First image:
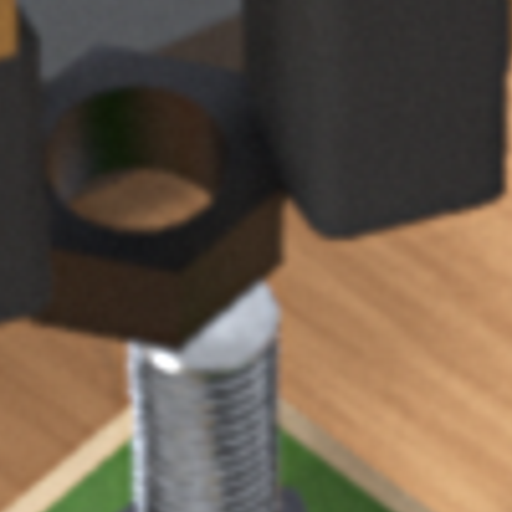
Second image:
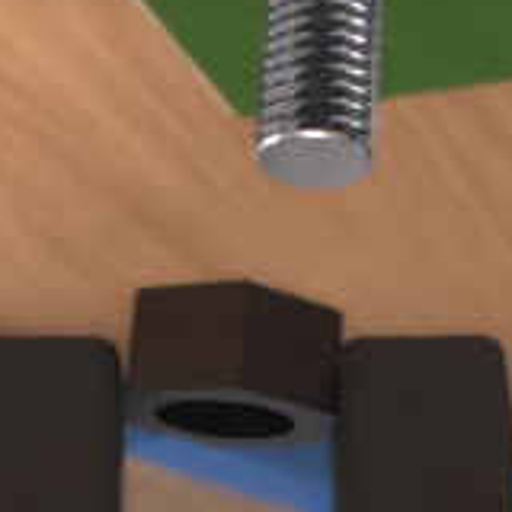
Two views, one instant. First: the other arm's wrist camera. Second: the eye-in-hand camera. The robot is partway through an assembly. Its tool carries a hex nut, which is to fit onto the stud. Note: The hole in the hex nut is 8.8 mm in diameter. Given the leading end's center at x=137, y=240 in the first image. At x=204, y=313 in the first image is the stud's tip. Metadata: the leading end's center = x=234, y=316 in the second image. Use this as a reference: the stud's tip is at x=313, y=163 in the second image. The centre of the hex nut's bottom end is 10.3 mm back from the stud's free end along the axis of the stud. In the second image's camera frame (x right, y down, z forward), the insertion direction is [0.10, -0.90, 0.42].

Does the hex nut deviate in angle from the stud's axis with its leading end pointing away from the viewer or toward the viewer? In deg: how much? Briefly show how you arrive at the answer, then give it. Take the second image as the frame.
If it were straight, the hex nut would be seen about 68° from end-on
It's seen about 71° from end-on
Its tail end leans 71 - 68 = 3° away from the viewer, so its leading end points toward the viewer
Answer: Toward, 3°
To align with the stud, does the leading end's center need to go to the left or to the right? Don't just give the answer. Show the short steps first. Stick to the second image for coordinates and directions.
Leading end at x=234, y=316, stud at x=313, y=163
Gap along the axis ≈ 10.3 mm
Pushed straight on, it lands at x=247, y=172
Its miss has a component of 64.4 px to the left
Scale that way ≈ 15.25 px/mm
Offset = 64.4 / 15.25 = 4.2 mm
Answer: Right
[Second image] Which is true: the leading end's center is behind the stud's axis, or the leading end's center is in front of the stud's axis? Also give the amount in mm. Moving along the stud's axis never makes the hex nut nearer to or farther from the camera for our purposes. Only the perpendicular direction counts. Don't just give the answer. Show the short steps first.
The second image: leading end at x=234, y=316, stud at x=313, y=163
The first image: leading end at x=137, y=240, stud at x=204, y=313
Let g be the gap along the axis, d the offset away from the second image's camera, and s the offset to the right in the second image
s ≈ -4.2 mm
In the second image it looks 10.0 mm out along the axis: 0.88 g + 0.47 d + 0.01 s = 10.0
In the first image it looks 3.7 mm out along the axis: 0.62 g - 0.73 d + 0.28 s = 3.7
Solving: g = 10.3 mm, d = 2.1 mm
Answer: Behind, 2.1 mm
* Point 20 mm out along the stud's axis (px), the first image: x=199, y=58
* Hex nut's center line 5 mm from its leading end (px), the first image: x=137, y=178
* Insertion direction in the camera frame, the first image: [-0.06, 0.67, 0.74]
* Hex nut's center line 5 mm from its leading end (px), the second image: x=227, y=392
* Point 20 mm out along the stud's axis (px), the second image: x=290, y=460
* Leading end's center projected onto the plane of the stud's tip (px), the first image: x=142, y=366
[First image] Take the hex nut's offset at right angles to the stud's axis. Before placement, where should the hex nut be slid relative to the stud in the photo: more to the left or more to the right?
It should be slid more to the right.
